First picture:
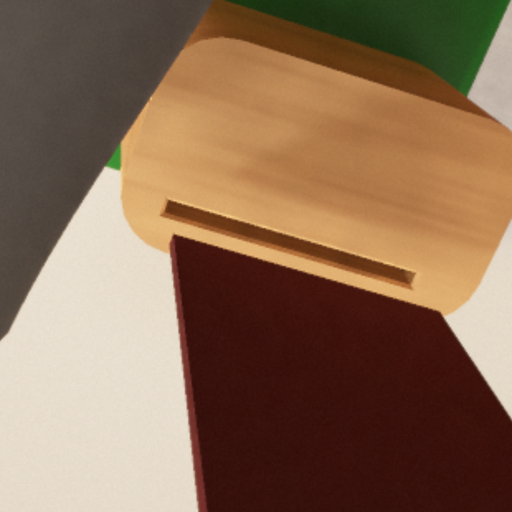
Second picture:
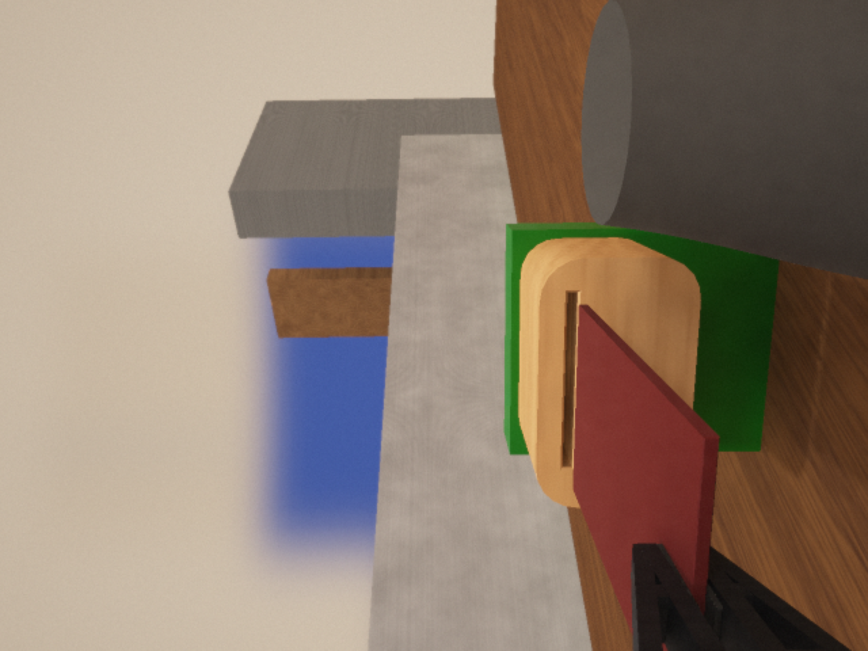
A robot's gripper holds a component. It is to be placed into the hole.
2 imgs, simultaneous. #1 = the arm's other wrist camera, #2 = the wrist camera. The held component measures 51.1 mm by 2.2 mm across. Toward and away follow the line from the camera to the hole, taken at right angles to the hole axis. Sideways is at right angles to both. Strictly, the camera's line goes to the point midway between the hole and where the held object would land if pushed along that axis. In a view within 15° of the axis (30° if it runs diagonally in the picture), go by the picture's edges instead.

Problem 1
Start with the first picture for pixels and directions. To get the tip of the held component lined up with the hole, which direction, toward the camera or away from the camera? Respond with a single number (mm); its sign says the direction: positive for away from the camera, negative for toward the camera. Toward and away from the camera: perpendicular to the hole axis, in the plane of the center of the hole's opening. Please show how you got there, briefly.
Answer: The first picture: tip at [306, 277], hole at [292, 244]
The second picture: tip at [579, 399], hole at [570, 383]
Let g be the gap along the axis, d the offset away from the first picture's camera, and s the offset to the right in the first picture
s ≈ 0.0 mm
In the first picture it looks 6.3 mm out along the axis: 0.47 g + 0.88 d = 6.3
In the second picture it looks 0.0 mm across the axis (right is positive): -0.98 d + 0.19 s = 0.0
Solving: g = 13.4 mm, d = 0.0 mm
=> 0.0
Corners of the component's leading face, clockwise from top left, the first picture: [173, 233], [439, 310], [434, 321], [169, 244]
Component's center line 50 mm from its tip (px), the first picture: [386, 470]
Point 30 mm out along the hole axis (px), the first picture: [326, 326]
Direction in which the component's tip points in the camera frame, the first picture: [-0.01, -0.30, 0.95]
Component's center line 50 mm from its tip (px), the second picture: [630, 486]
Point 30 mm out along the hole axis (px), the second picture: [593, 422]
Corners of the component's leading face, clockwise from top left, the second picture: [578, 304], [587, 304], [580, 488], [572, 488]
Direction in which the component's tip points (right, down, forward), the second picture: [0.00, -0.24, 0.97]
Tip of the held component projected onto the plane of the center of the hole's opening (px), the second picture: [570, 383]
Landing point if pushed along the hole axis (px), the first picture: [292, 244]
